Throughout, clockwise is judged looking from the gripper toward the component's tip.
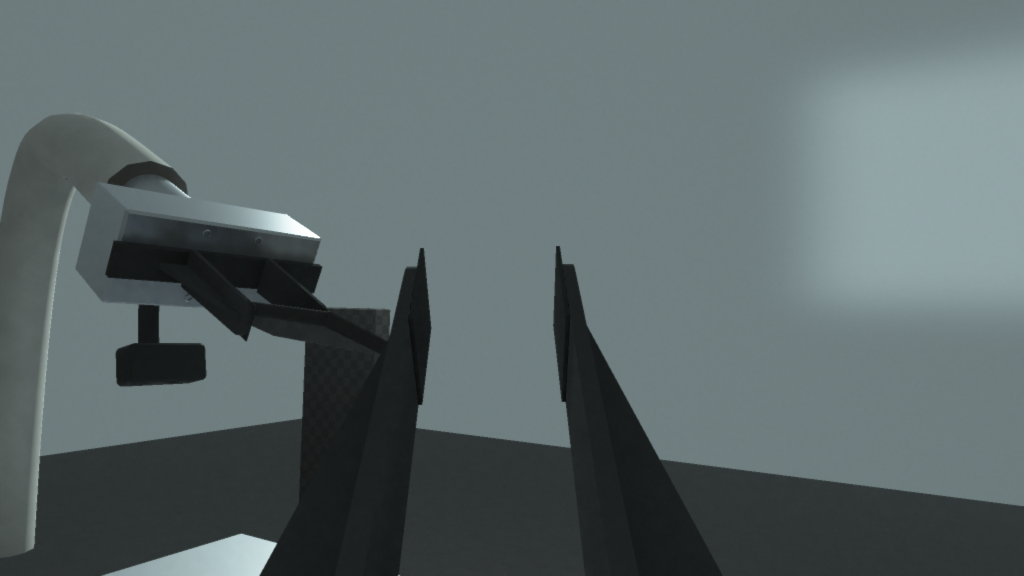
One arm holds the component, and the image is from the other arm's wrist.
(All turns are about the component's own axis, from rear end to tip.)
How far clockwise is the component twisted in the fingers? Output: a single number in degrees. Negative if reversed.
-20.2

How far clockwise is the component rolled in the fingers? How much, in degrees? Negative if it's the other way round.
-20.2
